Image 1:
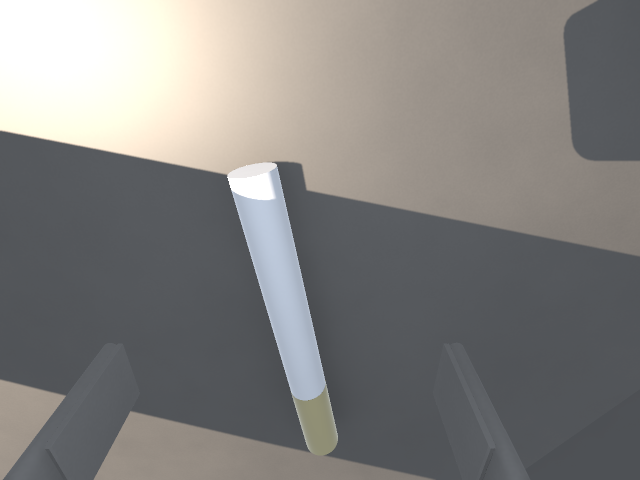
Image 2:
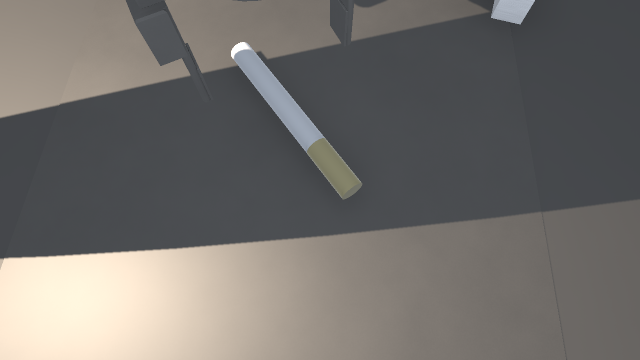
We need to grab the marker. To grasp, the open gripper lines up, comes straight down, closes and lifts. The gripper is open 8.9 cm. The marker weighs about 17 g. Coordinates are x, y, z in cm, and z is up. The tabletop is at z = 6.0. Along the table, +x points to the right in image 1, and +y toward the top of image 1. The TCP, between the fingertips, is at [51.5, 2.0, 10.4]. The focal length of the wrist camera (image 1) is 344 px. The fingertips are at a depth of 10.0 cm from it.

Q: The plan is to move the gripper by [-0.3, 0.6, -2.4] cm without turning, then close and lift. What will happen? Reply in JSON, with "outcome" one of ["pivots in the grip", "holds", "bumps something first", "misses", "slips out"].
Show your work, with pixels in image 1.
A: Open fingertips: [152, 301] and [409, 301]
Their height above the table: 2.0 cm
Way in: clear.
Between the pads: nothing. They close 0.4 cm short of it.
Answer: {"outcome": "misses"}

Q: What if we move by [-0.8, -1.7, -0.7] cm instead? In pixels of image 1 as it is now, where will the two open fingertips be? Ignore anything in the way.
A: [132, 388] and [398, 388]

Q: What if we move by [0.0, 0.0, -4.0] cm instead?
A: [181, 288] and [406, 288]

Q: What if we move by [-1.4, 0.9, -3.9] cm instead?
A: [139, 270] and [373, 270]
